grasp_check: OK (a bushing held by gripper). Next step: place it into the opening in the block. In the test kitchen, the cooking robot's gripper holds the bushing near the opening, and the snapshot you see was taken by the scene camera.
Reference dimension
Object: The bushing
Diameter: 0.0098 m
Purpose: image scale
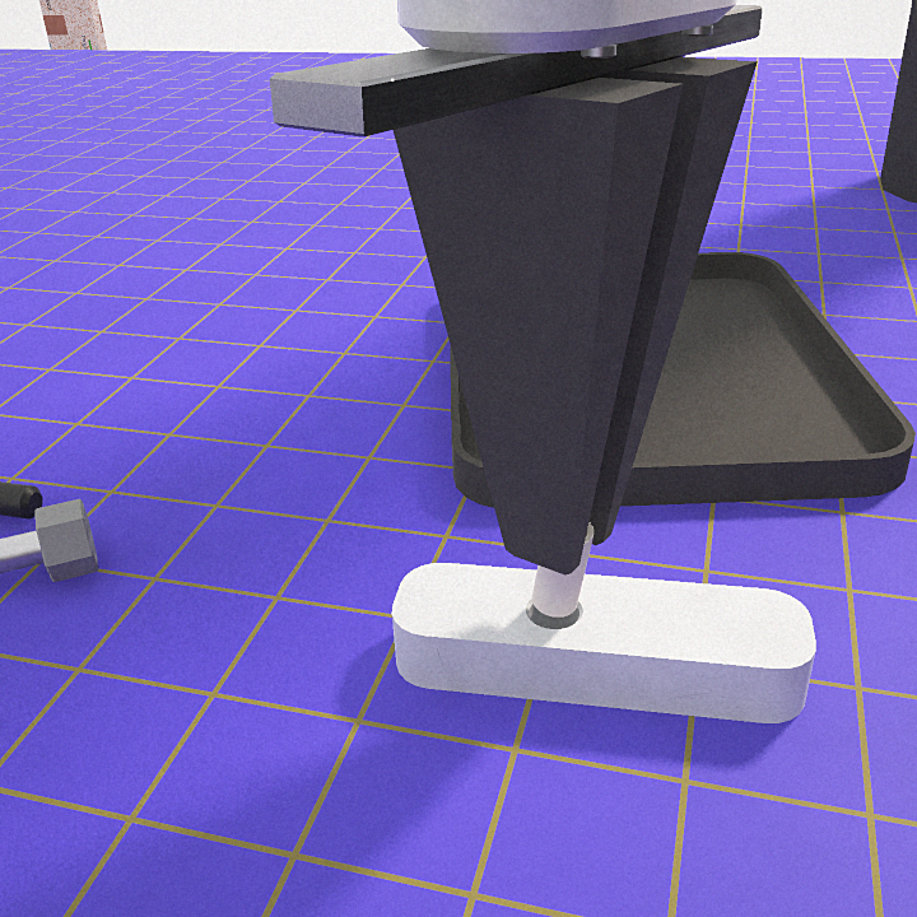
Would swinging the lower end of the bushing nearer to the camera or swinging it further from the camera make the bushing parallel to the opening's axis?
nearer
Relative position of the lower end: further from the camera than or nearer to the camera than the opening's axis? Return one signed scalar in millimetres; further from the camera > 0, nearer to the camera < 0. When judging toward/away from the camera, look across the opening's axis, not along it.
0
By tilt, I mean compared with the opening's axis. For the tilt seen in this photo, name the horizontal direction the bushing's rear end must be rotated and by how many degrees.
Left, 7.7°
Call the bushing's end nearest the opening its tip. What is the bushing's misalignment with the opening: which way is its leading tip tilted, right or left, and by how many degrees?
Left, 7.7 degrees
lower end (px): x=554, y=600
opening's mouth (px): x=554, y=610
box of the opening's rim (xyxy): [529, 594, 579, 626]
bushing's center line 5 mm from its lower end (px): x=558, y=583
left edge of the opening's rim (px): x=529, y=609
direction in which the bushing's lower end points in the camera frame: [-0.09, 0.78, 0.62]
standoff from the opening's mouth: 3 mm
